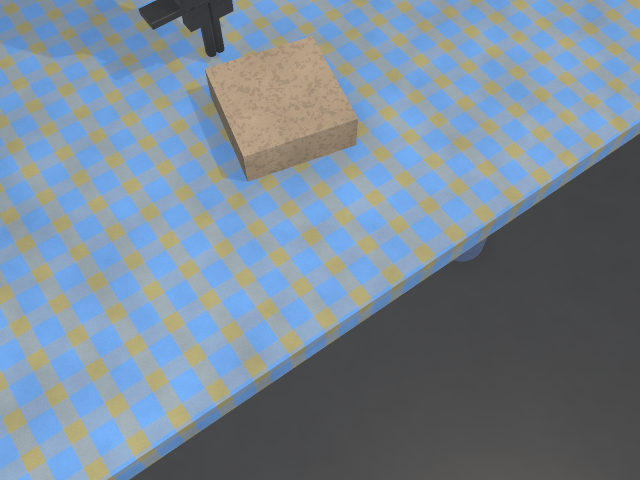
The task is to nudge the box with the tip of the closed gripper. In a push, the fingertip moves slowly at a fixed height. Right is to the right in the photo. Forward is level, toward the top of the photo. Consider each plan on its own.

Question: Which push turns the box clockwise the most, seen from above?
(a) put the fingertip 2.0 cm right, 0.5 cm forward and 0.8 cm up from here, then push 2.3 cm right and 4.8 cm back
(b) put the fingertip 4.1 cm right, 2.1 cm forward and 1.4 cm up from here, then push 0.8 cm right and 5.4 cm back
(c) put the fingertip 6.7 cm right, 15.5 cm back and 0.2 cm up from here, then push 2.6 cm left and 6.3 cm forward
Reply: (c)

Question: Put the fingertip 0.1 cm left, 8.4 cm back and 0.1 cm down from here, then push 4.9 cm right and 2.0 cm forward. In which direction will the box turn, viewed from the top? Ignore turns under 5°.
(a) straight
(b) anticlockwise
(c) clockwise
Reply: a

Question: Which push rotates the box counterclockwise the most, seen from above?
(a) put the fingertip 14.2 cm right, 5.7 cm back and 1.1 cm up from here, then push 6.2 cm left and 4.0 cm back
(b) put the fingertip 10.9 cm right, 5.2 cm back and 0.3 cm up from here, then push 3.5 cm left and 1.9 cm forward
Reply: (b)

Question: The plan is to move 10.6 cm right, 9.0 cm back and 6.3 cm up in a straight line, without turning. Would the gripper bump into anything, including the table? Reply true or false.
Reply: true

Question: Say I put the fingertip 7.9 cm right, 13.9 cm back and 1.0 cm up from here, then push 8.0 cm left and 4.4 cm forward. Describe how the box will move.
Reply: It slides, and turns clockwise by about 30° (seen from above).

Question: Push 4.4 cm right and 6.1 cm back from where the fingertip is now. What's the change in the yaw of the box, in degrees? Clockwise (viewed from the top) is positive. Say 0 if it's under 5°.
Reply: -16
